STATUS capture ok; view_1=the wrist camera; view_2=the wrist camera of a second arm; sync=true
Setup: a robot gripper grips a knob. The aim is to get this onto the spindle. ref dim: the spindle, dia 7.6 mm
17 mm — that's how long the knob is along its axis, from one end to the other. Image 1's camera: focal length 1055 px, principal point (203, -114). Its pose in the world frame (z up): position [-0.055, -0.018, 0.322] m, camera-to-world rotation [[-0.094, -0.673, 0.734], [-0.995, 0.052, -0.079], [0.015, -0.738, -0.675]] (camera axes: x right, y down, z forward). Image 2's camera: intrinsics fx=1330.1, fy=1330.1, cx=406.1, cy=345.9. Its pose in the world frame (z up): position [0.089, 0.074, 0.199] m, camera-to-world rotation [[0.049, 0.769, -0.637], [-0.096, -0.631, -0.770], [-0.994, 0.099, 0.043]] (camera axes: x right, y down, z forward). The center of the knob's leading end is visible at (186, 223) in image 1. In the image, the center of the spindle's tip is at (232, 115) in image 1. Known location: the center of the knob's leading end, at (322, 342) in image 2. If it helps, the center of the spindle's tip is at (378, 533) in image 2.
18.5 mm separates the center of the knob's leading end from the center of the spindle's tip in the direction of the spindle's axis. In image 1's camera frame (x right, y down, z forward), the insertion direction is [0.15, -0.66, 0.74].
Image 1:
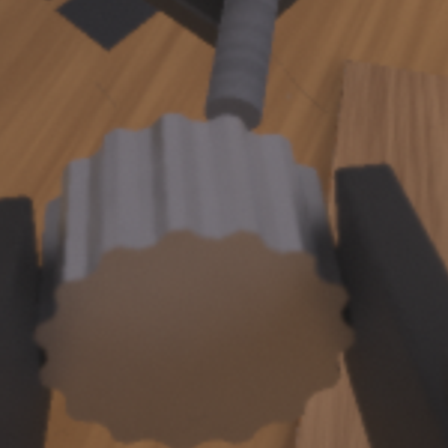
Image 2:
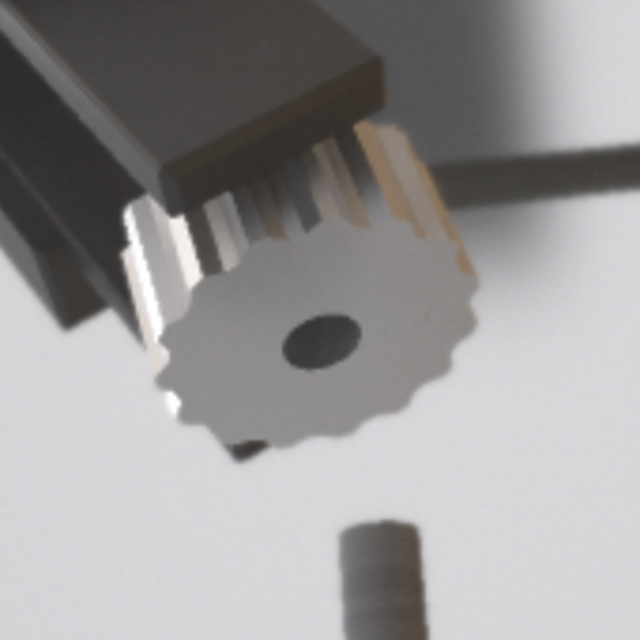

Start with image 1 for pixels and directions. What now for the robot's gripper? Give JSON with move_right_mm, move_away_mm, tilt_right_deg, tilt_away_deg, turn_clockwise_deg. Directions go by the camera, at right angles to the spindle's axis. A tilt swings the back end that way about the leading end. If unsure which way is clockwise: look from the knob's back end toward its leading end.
{"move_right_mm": 3.3, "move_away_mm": 3.7, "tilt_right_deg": -11, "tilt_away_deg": 16, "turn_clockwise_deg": 0}
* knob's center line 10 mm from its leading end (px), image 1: (192, 293)
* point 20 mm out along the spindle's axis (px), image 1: (209, 256)
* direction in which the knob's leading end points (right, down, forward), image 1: [-0.07, -0.46, 0.88]
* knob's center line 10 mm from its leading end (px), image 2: (295, 270)
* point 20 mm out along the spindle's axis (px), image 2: (364, 337)
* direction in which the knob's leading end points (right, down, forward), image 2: [0.31, 0.73, -0.61]
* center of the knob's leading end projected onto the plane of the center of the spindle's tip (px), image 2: (332, 527)
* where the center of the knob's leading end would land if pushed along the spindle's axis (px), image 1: (210, 93)
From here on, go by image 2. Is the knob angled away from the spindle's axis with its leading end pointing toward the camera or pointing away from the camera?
toward
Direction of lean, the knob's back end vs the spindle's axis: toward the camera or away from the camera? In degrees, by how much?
14° away
